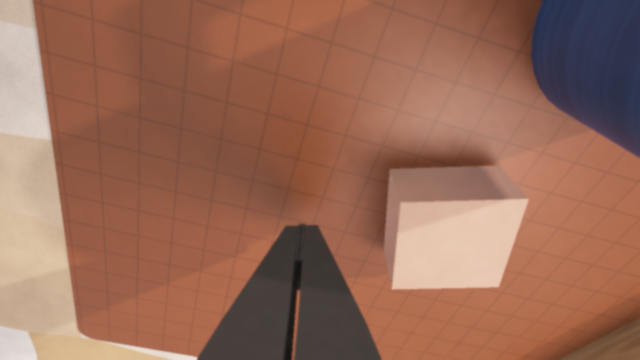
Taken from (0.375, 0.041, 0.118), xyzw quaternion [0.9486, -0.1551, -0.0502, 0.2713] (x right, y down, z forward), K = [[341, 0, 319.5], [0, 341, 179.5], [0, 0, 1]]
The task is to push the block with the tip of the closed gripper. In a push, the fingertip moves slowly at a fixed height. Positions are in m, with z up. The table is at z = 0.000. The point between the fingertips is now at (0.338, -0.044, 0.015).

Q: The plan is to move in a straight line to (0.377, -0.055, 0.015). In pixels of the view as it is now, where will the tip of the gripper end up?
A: (407, 235)

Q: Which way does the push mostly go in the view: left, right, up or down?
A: right

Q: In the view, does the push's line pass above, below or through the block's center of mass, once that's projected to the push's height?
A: Through it

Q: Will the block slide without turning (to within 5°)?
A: Yes
